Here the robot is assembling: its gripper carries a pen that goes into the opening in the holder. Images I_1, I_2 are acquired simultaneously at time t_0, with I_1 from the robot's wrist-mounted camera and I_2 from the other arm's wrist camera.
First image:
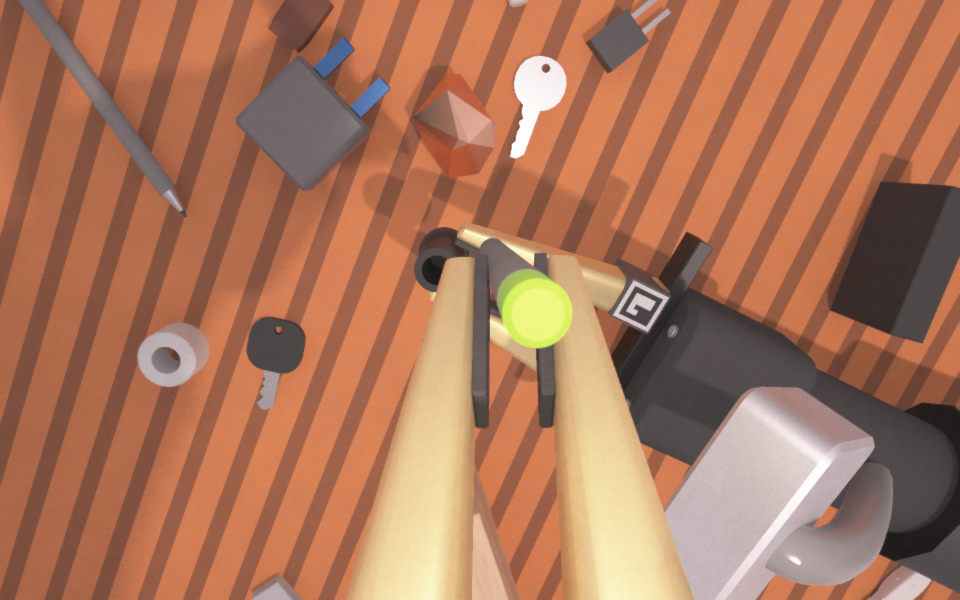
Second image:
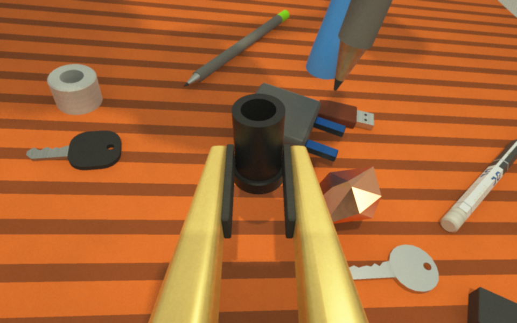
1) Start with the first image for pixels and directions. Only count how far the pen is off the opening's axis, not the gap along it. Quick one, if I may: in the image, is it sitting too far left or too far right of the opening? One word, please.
right
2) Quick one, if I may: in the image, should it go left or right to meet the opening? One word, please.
left
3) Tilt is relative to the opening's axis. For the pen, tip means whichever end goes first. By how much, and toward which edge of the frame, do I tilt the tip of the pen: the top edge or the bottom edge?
10° toward the top edge
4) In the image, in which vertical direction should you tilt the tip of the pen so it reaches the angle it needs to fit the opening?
Up
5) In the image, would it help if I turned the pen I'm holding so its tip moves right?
Yes
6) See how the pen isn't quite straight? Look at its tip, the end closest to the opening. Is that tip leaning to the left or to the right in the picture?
Left
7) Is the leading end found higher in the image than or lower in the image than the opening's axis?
higher
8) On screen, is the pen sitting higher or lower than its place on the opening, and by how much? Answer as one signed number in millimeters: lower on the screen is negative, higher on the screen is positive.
+11.8 mm
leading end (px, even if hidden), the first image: (490, 248)
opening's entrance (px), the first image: (437, 270)
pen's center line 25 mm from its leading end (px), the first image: (493, 253)
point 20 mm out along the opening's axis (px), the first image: (430, 286)
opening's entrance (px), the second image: (258, 109)
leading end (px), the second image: (335, 89)
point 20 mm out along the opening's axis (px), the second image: (258, 49)
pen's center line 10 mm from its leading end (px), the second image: (349, 53)
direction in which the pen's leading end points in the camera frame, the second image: [-0.19, 0.69, 0.70]
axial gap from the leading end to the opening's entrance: 15.7 mm
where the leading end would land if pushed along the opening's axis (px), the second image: (326, 136)
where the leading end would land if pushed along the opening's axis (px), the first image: (491, 238)
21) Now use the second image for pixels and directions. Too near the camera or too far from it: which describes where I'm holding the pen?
Too near the camera.
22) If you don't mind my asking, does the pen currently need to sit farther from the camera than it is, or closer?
farther
